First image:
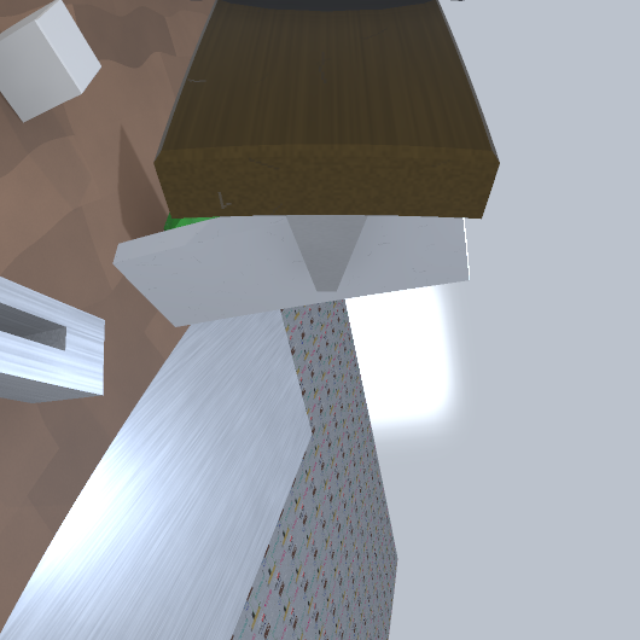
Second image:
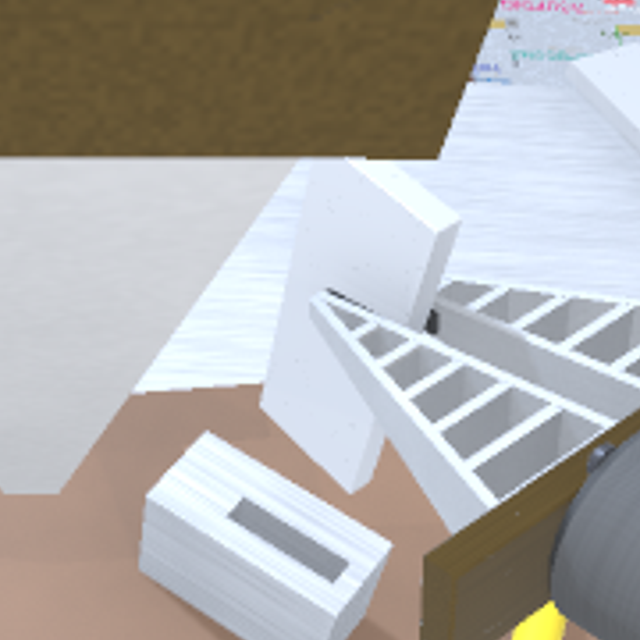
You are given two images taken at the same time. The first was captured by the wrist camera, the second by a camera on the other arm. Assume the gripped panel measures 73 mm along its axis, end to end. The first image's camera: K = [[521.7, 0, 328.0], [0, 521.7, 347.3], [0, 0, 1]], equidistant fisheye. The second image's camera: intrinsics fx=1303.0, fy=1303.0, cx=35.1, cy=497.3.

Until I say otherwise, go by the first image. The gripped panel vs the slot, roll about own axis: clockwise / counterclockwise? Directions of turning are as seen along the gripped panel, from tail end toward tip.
Clockwise
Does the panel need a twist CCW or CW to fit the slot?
It needs a 16° twist CCW.
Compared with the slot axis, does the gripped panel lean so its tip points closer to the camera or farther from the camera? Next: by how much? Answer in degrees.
0 degrees
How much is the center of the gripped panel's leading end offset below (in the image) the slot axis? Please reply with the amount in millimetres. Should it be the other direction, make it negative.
-3.0
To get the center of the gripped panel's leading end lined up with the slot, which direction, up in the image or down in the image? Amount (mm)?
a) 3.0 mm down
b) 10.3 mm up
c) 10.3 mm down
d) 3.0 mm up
a
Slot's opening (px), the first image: (31, 327)
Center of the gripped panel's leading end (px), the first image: (147, 288)
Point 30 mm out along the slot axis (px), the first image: (112, 308)
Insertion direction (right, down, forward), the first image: [-0.96, 0.13, 0.24]
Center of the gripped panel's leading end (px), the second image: (313, 443)
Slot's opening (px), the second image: (287, 539)
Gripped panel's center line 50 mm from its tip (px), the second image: (360, 274)
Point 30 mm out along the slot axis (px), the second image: (308, 464)
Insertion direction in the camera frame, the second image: [0.01, 0.56, 0.83]
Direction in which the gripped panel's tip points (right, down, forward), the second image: [0.01, 0.56, 0.83]
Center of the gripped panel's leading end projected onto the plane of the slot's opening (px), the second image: (284, 549)
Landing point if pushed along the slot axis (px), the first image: (29, 316)
